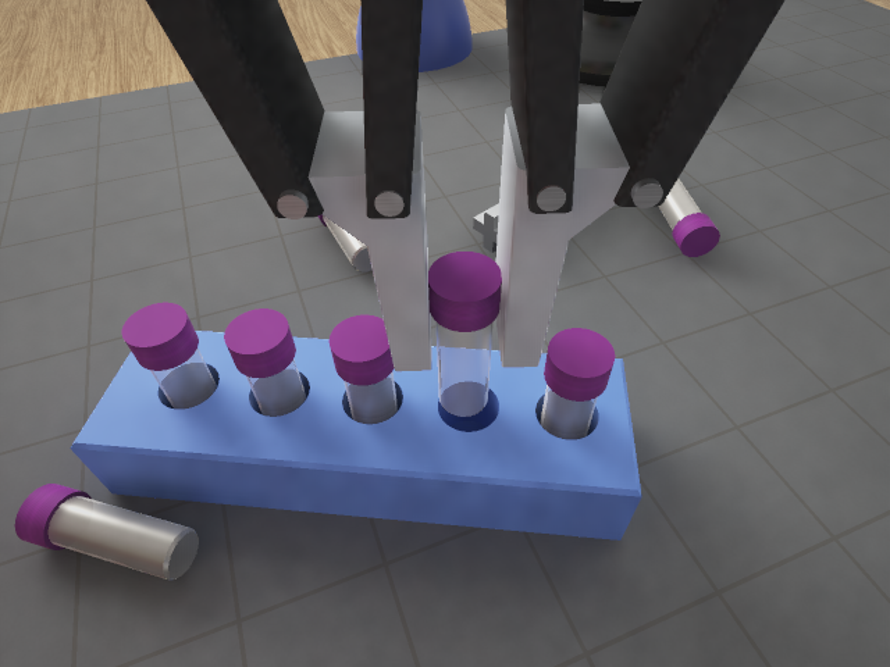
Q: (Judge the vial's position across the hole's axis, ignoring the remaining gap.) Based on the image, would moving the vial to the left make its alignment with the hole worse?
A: Yes

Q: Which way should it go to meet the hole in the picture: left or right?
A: Right

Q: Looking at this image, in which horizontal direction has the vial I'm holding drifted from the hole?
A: To the left.

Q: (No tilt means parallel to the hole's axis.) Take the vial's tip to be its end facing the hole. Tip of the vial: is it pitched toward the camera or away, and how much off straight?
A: Away, 2°

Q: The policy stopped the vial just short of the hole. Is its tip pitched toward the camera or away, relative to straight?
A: Its tip is pitched away from the camera.
